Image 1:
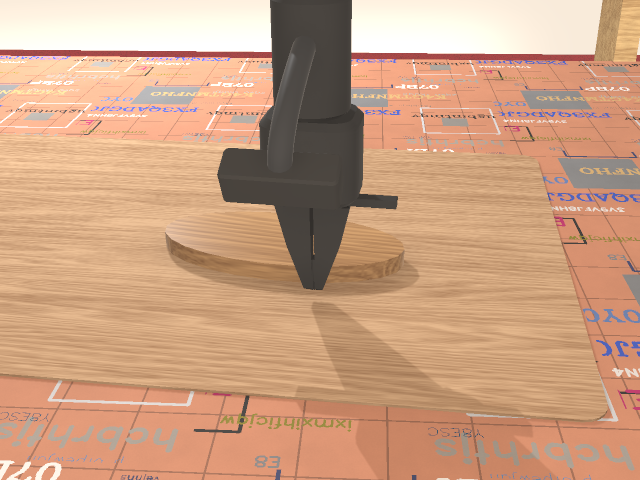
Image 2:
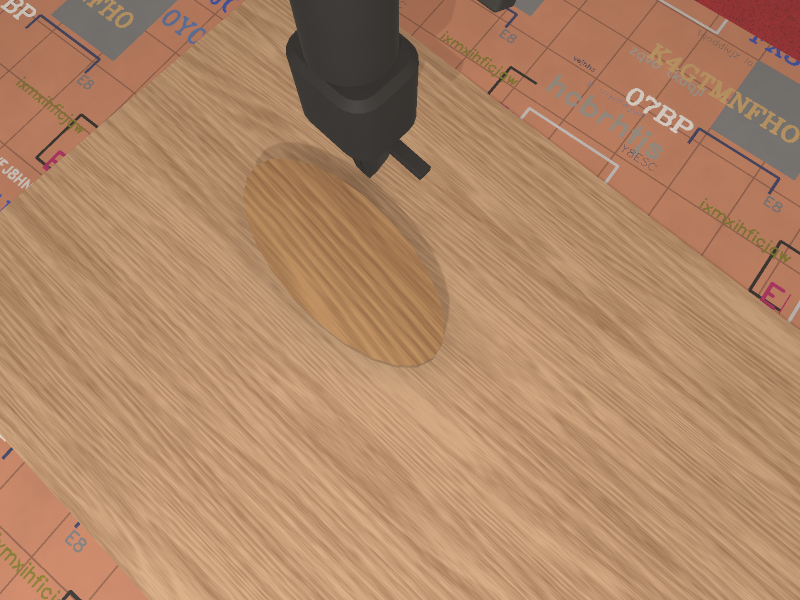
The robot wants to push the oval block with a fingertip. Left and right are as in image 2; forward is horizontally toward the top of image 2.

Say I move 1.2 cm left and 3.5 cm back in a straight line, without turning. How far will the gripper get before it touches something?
About 1.6 cm
